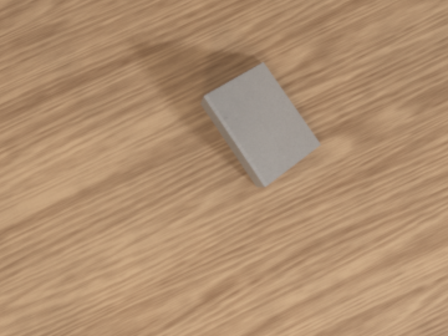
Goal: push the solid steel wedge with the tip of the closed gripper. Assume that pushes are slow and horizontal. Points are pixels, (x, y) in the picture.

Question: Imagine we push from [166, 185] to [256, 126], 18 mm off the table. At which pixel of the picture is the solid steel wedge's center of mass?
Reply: [254, 127]

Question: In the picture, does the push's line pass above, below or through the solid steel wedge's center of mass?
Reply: Through it

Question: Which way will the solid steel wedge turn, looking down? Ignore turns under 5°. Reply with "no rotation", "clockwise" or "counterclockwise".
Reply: no rotation
